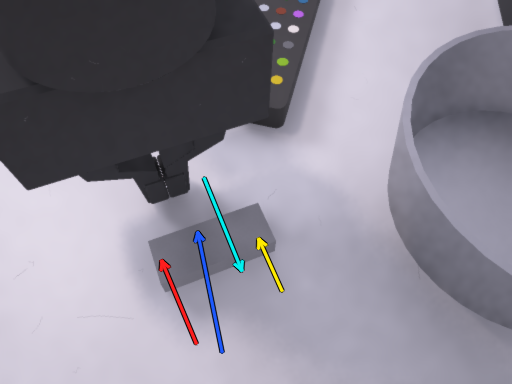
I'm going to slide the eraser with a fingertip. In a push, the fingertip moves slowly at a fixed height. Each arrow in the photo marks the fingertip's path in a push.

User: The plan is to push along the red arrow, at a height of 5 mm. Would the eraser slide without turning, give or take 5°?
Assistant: No.
